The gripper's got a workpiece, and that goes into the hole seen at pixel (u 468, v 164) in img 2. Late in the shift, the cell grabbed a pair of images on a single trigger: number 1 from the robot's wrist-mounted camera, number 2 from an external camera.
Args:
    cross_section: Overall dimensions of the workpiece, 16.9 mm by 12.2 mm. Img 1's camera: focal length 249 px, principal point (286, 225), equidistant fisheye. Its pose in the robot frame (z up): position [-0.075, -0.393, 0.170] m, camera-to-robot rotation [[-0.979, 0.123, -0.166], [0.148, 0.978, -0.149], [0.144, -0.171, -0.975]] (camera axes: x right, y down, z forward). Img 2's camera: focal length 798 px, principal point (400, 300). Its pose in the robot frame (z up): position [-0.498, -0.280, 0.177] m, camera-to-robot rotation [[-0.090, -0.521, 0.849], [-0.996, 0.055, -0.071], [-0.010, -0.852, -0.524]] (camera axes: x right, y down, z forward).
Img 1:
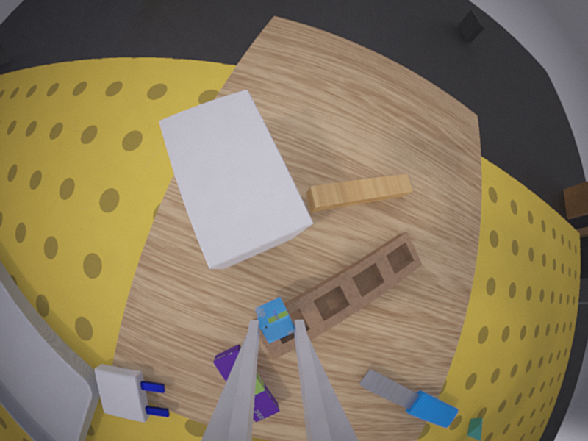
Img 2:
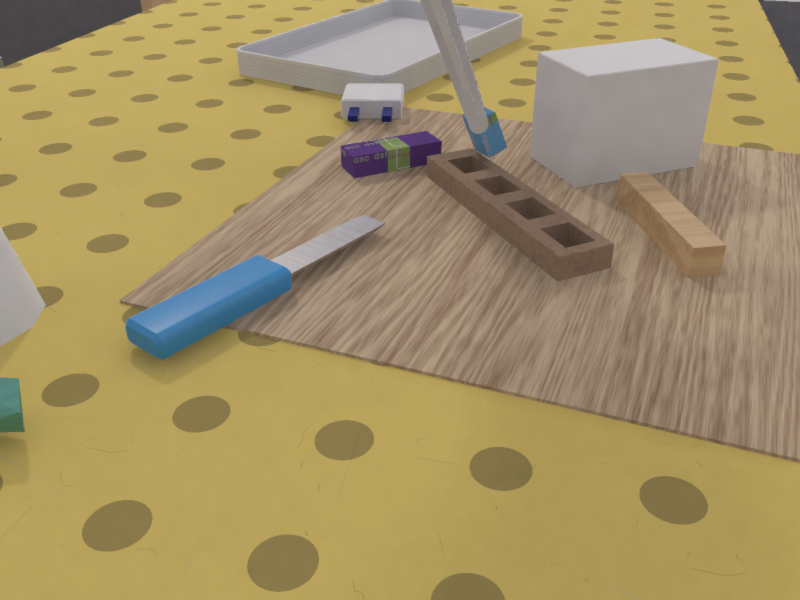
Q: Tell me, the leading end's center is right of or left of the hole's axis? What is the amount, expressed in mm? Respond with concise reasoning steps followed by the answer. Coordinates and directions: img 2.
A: Leading end at (491, 149), hole at (468, 164)
Gap along the axis ≈ 3.8 mm
Pushed straight in, it lands at (490, 155)
Its miss has a component of 21.6 px right
Scale that way ≈ 1.83 px/mm
Offset = 21.6 / 1.83 = 11.8 mm
Final answer: right, 11.8 mm
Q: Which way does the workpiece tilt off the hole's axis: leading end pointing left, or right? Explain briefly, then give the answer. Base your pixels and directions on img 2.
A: Leading end at (491, 149)
10 mm back along its center line: (485, 133)
If it were straight, that would be at (492, 132)
The difference has a component of 6.5 px left
At about 1.84 px/mm, that's 6.5 / 1.84 = 3.5 mm
Its tail end leans asin(3.5 / 10) = 20° that way, so its leading end points right
Final answer: right
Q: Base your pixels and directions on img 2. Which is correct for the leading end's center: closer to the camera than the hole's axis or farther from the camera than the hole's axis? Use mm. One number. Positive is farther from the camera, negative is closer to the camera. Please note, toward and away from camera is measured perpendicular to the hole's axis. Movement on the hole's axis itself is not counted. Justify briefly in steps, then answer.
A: Img 2: leading end at (491, 149), hole at (468, 164)
Img 1: leading end at (271, 309), hole at (290, 326)
Let g be the gap along the axis, d the offset away from img 2's camera, and s the offset to the right in img 2
s ≈ 11.8 mm
In img 2 it looks 8.5 mm out along the axis: 0.93 g + 0.37 d - 0.01 s = 8.5
In img 1 it looks -3.6 mm across the axis (right is positive): -0.8 d + 0.6 s = -3.6
Solving: g = 4.0 mm, d = 13.4 mm
Final answer: +13.4
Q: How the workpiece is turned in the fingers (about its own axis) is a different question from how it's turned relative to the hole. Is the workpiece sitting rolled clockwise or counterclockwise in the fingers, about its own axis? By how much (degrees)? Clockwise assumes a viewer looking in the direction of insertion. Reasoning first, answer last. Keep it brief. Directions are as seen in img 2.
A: Across its leading end, its midline runs from (483, 154) to (499, 144)
Square in the fingers, that would run from (482, 152) to (500, 146)
So it's rolled about 23° counterclockwise
Final answer: counterclockwise, 23°
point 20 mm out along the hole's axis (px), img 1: (296, 334)
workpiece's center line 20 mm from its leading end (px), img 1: (277, 327)
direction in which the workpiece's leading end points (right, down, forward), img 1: [-0.23, -0.19, 0.95]
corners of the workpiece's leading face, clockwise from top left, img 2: (476, 150), (492, 141), (505, 148), (489, 157)
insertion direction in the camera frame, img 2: [0.01, 0.85, 0.52]
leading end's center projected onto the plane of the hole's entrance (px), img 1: (270, 308)
